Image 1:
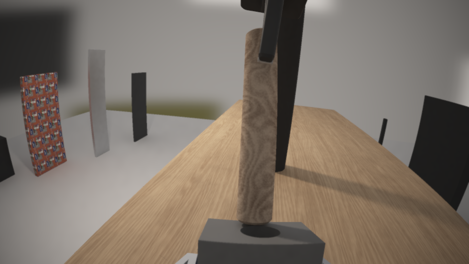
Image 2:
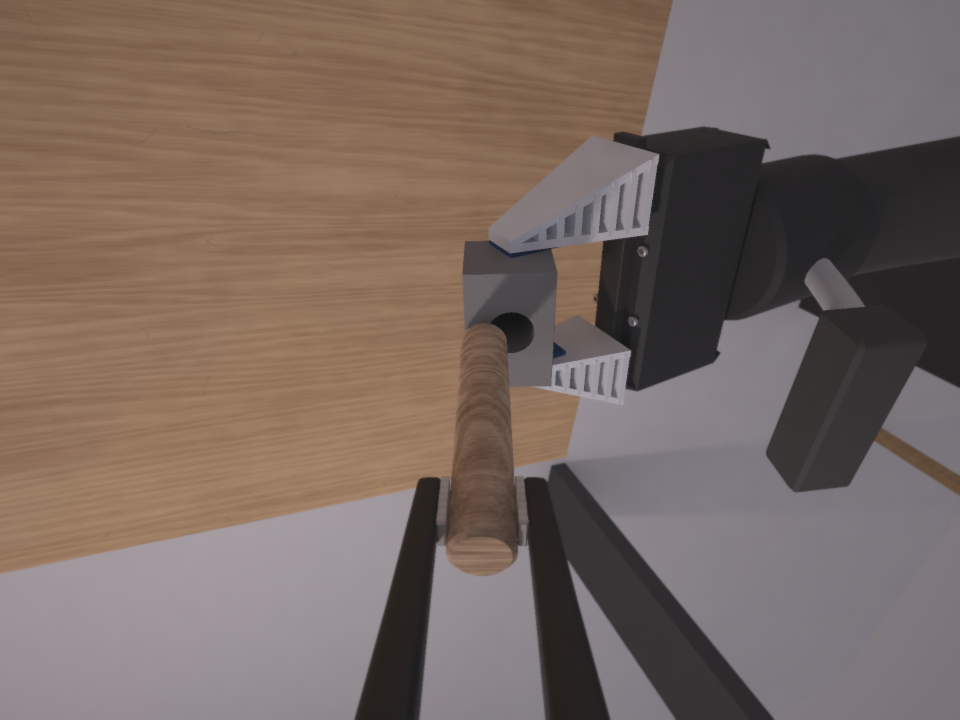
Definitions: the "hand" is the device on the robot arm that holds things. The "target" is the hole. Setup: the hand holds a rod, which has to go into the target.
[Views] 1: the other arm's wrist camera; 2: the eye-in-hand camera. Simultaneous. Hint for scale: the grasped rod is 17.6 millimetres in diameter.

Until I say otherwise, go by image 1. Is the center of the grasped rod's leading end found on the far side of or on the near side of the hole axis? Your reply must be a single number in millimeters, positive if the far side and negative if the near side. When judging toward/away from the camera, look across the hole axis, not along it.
10.1

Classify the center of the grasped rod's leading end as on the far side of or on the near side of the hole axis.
far side

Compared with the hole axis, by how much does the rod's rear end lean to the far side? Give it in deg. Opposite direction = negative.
0

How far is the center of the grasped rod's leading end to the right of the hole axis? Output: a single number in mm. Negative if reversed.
-3.5
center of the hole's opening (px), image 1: [260, 231]
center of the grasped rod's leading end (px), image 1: [253, 221]
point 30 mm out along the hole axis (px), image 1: [265, 166]
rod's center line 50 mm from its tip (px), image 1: [259, 120]
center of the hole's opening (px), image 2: [510, 333]
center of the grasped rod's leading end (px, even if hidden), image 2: [484, 341]
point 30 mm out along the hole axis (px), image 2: [514, 376]
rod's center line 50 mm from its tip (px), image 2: [483, 424]
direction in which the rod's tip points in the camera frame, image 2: [0.01, -0.56, 0.83]
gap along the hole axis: 2.1 mm
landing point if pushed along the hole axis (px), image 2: [484, 338]
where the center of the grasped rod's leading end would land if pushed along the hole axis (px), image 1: [253, 224]
